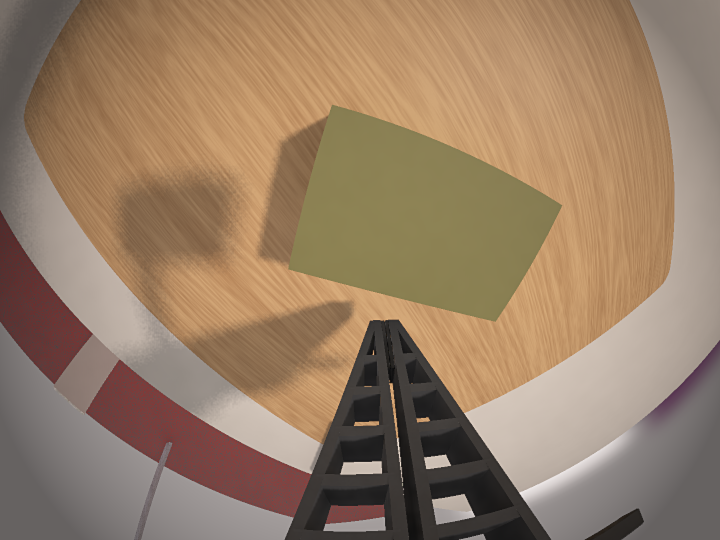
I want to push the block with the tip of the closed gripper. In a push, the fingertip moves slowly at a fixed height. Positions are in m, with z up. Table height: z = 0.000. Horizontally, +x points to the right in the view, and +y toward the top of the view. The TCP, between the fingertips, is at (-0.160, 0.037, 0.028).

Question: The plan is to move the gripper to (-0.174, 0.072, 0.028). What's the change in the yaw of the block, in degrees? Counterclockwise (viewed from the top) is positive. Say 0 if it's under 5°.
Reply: -20
